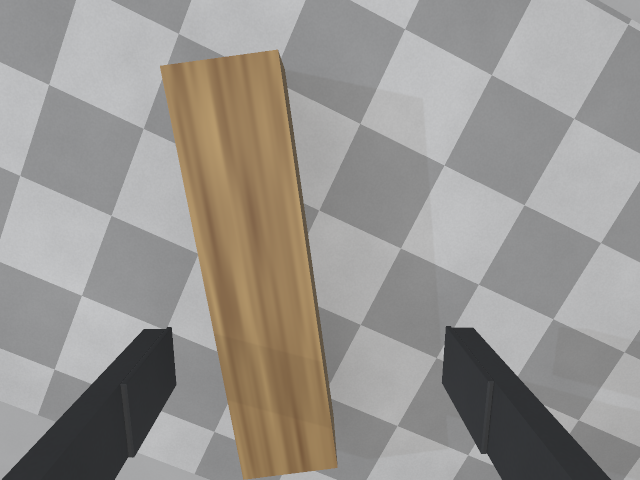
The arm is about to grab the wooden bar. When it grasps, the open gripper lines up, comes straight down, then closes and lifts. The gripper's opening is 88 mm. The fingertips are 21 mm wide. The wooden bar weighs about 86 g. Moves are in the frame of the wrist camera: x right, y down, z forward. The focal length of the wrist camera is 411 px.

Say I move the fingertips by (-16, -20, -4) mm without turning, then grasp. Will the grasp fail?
Yes.
